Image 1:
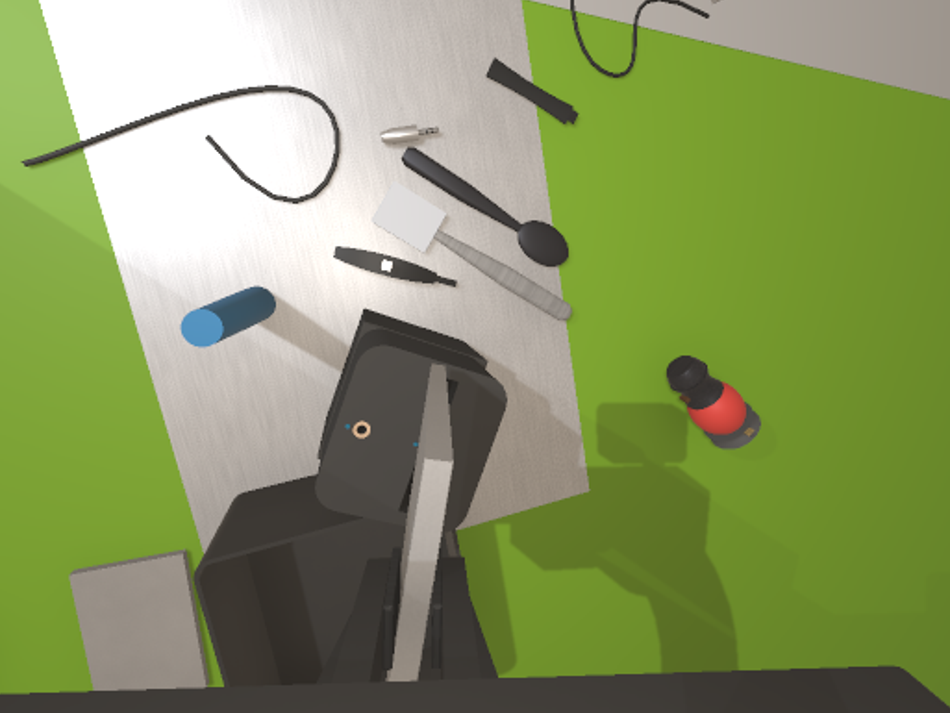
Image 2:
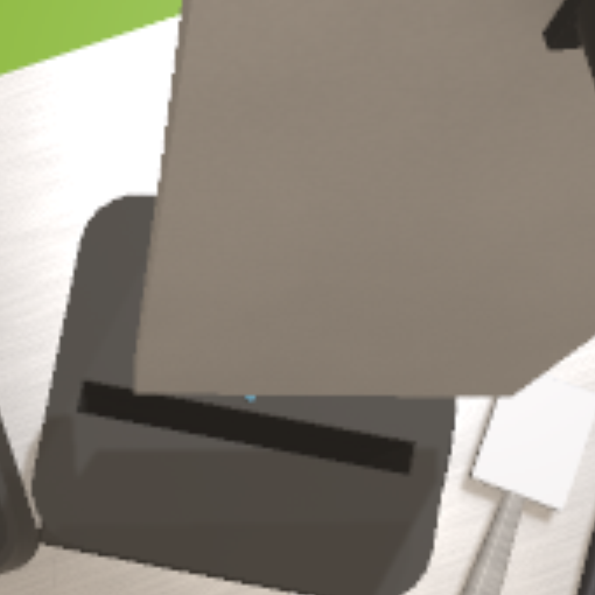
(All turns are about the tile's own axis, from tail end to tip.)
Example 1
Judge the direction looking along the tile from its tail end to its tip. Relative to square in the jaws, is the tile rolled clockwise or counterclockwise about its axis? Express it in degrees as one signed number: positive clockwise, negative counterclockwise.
+7.7
